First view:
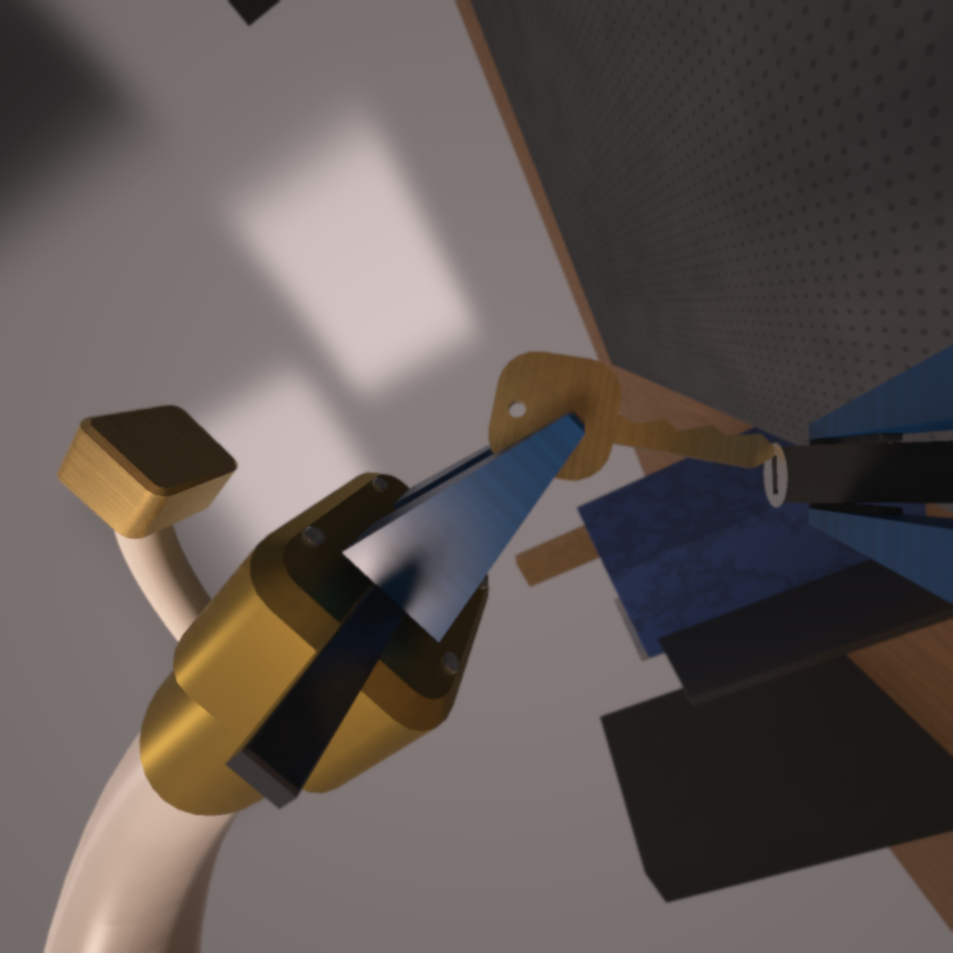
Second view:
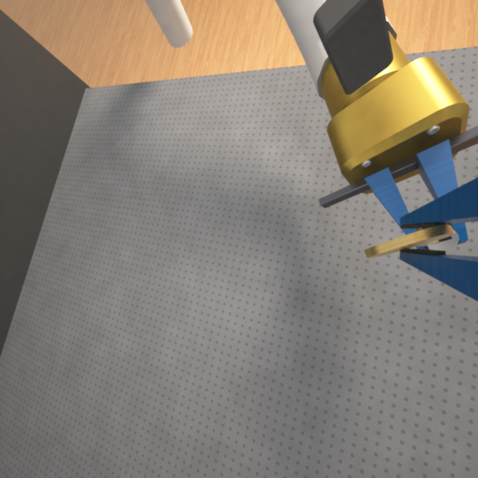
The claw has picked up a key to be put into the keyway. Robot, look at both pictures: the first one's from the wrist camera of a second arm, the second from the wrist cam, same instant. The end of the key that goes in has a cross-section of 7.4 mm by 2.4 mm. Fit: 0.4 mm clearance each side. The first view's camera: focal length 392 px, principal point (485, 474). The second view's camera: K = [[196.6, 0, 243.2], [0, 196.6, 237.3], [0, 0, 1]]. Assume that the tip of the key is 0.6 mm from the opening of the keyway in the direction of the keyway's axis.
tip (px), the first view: (770, 453)
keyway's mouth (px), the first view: (774, 475)
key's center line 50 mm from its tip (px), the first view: (534, 413)
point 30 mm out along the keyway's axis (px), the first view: (622, 477)
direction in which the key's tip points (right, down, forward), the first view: [0.97, 0.19, -0.15]
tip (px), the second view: (430, 242)
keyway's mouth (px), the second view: (440, 238)
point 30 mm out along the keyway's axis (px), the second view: (454, 247)
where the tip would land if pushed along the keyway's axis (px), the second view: (430, 242)
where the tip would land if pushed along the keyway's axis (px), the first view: (774, 453)
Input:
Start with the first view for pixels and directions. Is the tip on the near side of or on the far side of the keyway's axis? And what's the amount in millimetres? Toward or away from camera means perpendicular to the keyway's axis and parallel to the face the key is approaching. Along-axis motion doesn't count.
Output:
far side, 0.3 mm
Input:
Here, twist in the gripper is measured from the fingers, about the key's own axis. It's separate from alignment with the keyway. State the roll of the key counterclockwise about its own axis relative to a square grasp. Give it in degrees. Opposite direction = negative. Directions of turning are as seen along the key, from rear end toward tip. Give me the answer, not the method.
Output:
23
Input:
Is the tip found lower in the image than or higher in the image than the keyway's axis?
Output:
higher
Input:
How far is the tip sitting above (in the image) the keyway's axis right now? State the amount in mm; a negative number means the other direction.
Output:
4.6
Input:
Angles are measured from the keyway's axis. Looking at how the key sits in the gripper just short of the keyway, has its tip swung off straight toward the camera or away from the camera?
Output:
Its tip has swung 11° away from the camera.
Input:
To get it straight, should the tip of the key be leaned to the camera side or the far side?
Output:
Lean it 11° to the camera side.
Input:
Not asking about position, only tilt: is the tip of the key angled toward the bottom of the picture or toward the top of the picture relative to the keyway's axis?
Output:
down
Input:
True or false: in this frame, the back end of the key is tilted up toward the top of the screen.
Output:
True
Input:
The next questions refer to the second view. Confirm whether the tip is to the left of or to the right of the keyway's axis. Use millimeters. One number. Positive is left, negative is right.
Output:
4.1
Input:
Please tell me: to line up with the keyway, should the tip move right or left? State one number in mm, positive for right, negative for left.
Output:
4.1
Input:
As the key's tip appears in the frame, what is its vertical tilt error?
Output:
Tip tilted down
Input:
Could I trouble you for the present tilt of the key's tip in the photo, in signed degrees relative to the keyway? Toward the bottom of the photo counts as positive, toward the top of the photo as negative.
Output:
+5°
